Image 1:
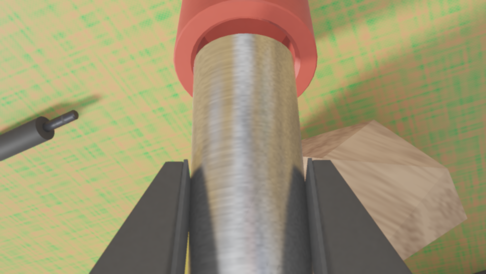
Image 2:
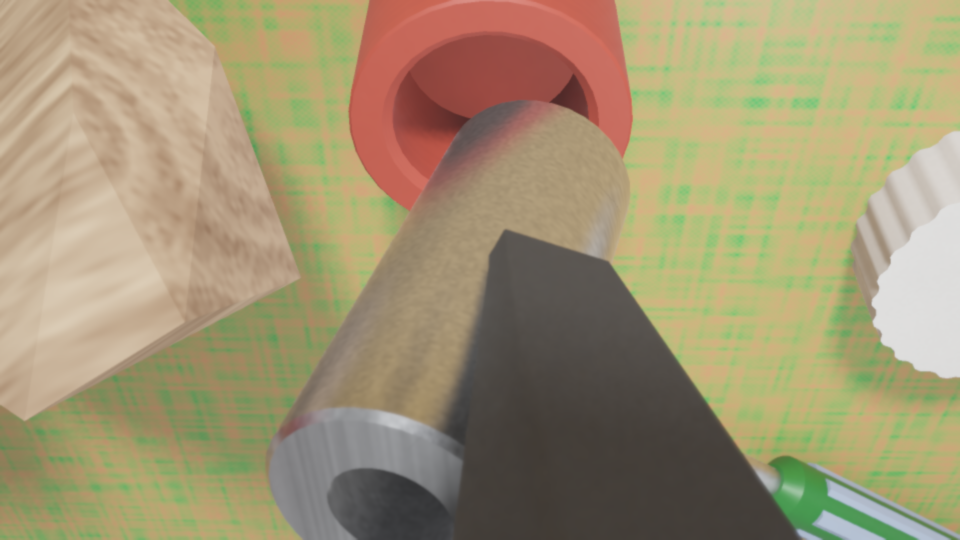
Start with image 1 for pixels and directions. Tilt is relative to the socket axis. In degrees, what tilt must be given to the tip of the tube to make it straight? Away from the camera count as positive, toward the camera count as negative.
+16°

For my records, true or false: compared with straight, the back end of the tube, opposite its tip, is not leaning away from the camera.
False

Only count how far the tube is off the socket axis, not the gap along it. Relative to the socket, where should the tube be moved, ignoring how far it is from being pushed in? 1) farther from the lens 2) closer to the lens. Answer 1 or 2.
1

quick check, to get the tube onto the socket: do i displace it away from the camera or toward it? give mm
away from the camera, 6.3 mm

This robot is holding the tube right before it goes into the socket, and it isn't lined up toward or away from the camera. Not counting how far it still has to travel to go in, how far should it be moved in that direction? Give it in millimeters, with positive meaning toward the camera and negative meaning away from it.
-6.3 mm
